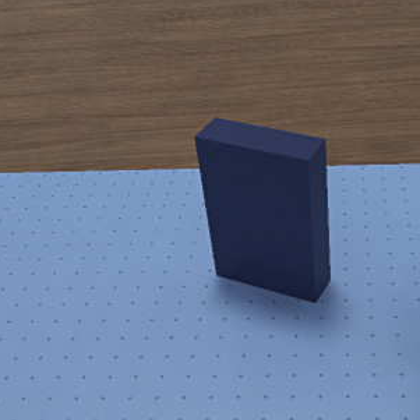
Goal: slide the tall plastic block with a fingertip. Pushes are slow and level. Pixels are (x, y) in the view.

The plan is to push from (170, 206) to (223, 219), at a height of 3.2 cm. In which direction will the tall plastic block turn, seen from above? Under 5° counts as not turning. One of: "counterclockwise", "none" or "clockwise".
none
